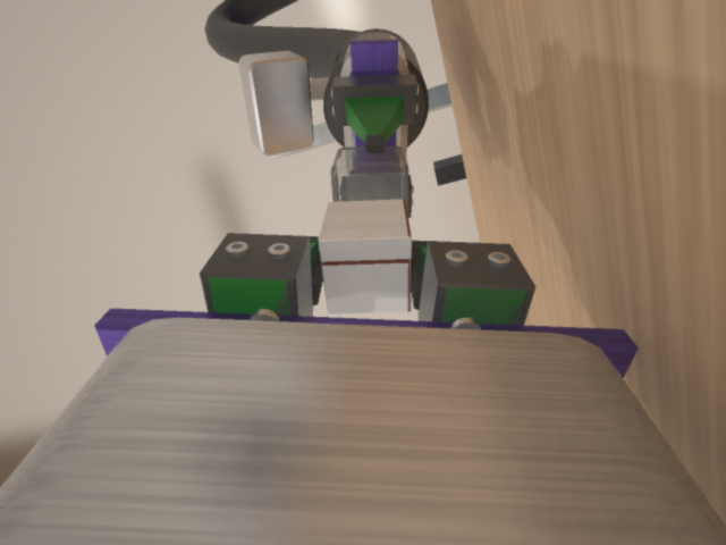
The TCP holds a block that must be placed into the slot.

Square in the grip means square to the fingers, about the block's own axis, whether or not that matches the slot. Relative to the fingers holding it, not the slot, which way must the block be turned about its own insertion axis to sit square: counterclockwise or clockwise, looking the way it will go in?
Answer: Clockwise

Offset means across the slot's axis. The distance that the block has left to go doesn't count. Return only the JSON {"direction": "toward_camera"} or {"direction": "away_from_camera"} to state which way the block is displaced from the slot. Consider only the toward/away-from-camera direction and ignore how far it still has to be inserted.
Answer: {"direction": "toward_camera"}
